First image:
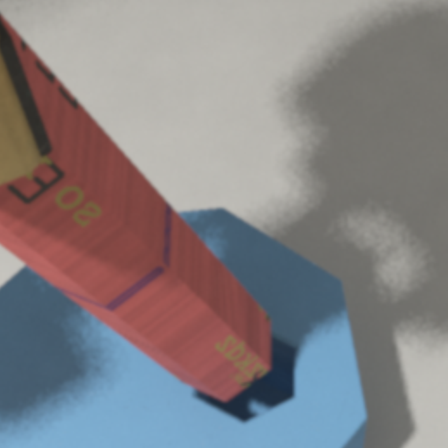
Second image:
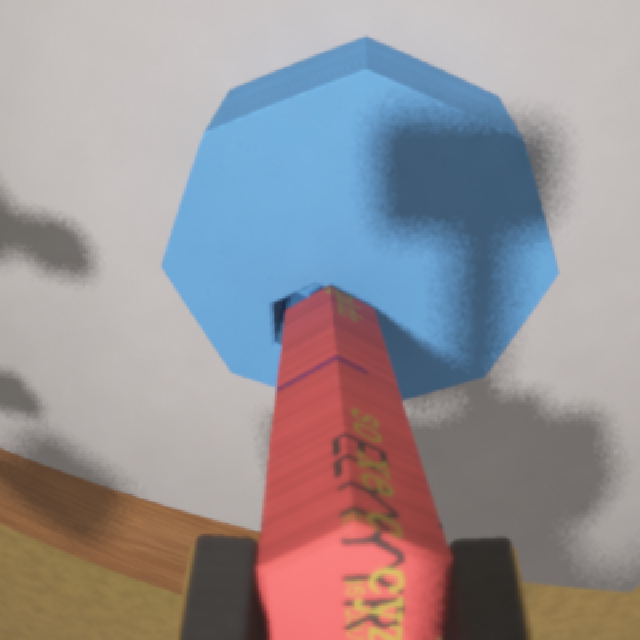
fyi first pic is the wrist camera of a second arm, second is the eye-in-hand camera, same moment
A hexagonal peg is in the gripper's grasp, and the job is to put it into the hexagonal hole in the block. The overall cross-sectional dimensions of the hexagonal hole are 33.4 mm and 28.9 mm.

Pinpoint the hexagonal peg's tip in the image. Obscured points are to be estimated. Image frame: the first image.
(228, 352)
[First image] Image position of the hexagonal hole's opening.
(246, 370)
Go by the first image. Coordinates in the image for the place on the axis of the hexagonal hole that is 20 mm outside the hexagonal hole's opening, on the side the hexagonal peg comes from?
(241, 334)
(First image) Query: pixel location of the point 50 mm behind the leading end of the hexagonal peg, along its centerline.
(140, 271)
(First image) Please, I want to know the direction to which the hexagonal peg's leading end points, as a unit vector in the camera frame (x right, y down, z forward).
[0.32, 0.34, 0.88]
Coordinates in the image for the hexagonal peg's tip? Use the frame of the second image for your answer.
(330, 331)
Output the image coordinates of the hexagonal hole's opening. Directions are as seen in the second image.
(317, 326)
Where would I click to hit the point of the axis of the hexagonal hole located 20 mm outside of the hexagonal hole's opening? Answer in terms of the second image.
(313, 367)
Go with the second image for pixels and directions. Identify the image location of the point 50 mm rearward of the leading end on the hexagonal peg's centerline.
(335, 398)
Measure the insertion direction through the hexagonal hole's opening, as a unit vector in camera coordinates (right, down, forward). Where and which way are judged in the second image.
[-0.04, -0.54, 0.84]
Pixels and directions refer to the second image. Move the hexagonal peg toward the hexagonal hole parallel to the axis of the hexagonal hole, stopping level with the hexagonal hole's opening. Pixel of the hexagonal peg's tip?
(331, 319)
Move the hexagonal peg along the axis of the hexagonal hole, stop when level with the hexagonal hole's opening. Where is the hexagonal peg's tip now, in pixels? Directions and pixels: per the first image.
(230, 363)
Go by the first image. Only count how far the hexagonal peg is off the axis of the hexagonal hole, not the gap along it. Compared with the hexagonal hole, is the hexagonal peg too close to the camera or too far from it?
Too far
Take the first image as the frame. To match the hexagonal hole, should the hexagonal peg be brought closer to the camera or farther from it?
Closer
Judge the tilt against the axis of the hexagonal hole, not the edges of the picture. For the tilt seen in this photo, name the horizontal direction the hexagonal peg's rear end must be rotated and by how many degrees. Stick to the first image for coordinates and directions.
Right, 20°
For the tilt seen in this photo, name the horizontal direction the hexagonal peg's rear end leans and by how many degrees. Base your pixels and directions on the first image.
Left, 20°
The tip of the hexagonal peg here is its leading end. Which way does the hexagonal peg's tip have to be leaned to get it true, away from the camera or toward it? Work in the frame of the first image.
Toward
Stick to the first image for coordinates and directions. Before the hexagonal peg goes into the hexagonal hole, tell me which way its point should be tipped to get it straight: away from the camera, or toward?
Toward
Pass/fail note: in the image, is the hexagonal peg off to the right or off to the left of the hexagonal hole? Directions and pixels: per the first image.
Off to the left
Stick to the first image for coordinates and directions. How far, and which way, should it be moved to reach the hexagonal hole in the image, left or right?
4.5 mm right
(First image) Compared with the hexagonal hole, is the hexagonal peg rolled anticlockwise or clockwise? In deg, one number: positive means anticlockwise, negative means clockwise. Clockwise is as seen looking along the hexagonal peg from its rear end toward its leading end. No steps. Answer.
0
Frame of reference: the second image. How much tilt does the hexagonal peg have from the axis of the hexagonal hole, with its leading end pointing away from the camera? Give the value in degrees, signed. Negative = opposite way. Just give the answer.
20
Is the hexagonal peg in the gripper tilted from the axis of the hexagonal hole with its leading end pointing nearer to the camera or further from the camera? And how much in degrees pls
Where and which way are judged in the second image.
further, 20 degrees
